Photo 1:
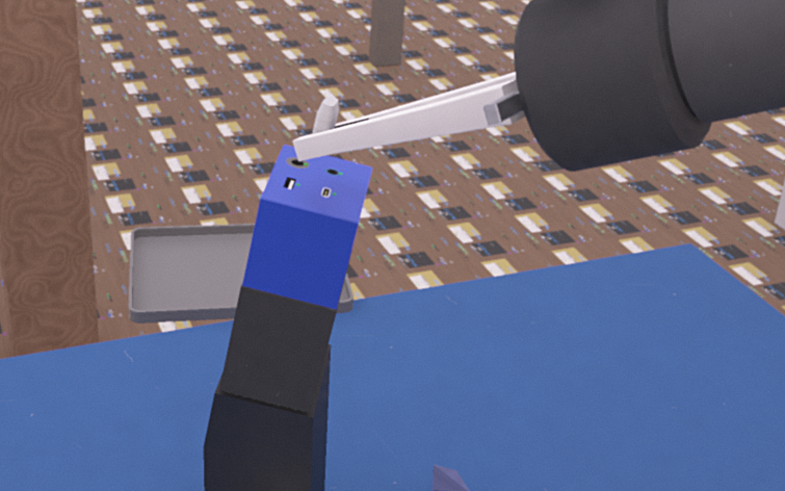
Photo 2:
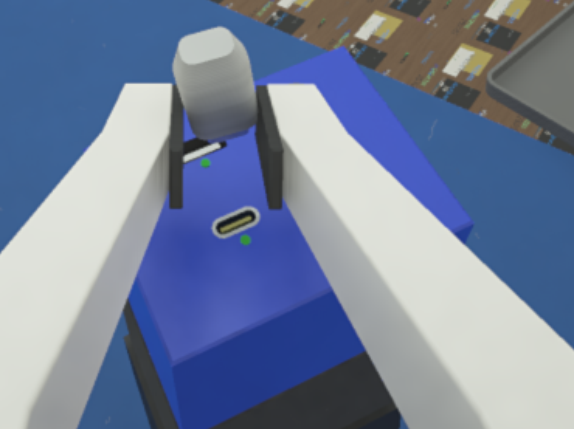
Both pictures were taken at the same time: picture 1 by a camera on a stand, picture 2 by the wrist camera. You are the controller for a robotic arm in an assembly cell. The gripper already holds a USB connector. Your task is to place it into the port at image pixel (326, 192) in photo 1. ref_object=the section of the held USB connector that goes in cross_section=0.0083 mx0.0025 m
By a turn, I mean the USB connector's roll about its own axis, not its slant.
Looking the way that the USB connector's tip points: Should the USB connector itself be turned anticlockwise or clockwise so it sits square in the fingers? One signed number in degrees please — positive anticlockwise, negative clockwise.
-13
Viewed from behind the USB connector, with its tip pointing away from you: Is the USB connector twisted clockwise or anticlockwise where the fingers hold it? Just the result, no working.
anticlockwise
